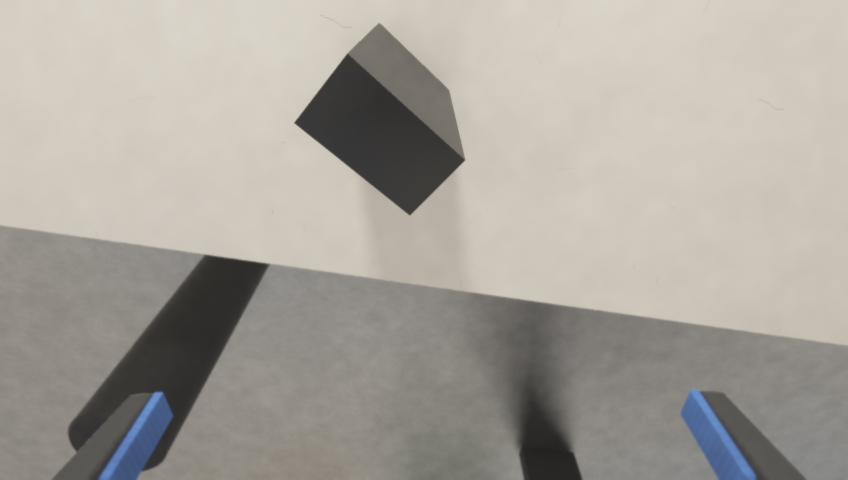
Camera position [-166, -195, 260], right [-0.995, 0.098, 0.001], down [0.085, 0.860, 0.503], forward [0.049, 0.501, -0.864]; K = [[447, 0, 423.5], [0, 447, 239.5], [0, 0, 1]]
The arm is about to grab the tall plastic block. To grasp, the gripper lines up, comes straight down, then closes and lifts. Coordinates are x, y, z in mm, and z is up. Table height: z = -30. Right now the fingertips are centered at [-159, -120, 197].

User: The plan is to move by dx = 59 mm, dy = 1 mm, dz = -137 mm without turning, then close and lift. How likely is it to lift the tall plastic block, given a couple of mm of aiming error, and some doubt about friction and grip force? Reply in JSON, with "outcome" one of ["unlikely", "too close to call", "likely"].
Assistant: {"outcome": "unlikely"}

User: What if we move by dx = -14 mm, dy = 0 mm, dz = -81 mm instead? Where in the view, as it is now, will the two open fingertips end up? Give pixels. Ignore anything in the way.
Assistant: [316, 216] and [609, 215]

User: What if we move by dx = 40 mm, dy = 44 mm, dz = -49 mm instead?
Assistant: [176, 381] and [475, 380]
